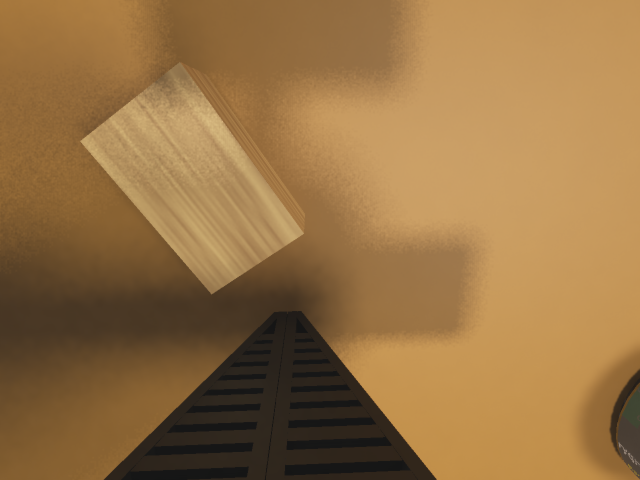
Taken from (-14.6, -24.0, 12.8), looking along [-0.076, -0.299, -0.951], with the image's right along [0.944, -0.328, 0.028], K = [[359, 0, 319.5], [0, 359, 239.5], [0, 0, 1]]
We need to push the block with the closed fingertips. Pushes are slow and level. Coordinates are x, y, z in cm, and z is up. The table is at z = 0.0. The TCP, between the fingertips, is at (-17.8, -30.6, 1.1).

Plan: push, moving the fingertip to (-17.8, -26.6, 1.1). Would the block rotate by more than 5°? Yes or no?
No

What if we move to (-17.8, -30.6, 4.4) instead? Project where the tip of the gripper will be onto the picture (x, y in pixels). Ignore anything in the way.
(282, 392)
